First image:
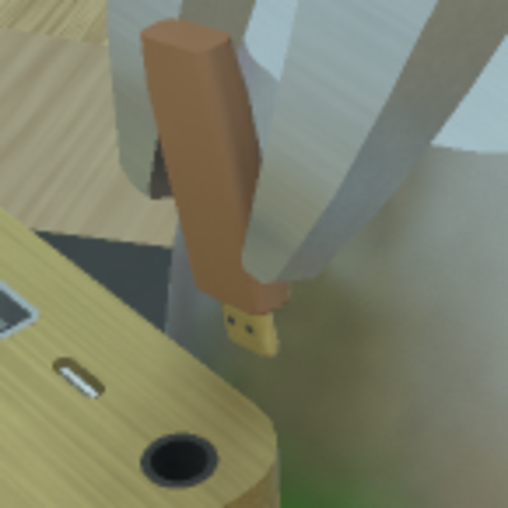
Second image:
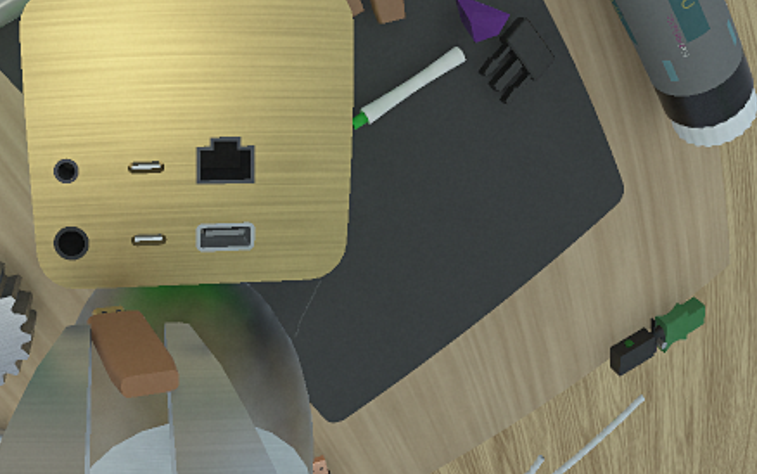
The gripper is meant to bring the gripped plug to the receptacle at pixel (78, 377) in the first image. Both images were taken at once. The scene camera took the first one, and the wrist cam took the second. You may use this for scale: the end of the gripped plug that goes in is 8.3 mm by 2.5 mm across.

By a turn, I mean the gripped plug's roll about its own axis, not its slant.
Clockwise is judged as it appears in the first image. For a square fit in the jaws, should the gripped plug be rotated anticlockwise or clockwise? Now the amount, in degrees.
0.0°
